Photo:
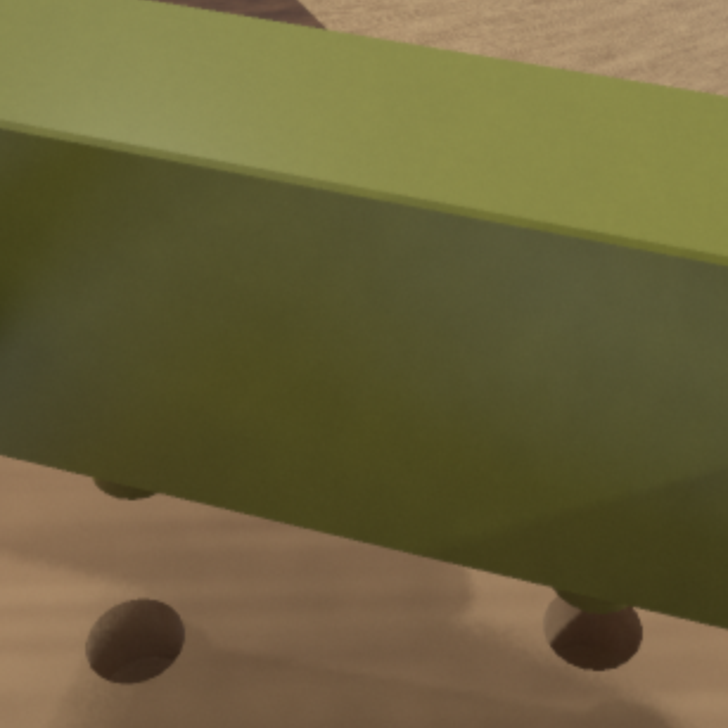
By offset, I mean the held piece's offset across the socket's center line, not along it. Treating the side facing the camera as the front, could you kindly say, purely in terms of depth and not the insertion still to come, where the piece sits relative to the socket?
Behind it
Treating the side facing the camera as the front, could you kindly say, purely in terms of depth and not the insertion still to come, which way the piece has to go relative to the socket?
Toward the front
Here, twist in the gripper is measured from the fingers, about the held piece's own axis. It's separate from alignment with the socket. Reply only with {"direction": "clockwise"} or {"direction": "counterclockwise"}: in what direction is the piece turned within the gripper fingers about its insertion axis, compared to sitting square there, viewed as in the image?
{"direction": "clockwise"}
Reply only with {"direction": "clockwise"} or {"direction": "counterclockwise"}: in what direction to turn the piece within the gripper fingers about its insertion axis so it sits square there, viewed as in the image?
{"direction": "counterclockwise"}
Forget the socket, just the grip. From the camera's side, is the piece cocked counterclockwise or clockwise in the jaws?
clockwise
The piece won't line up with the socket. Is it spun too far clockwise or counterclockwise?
It's spun 16° too far clockwise.
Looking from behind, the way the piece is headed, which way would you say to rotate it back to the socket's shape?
Counterclockwise.
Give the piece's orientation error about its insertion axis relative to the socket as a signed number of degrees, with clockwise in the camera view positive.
16°
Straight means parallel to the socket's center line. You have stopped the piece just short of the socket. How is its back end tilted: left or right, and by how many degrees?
Right, 2°
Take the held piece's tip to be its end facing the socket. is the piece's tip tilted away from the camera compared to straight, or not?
yes
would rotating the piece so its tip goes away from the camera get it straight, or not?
no
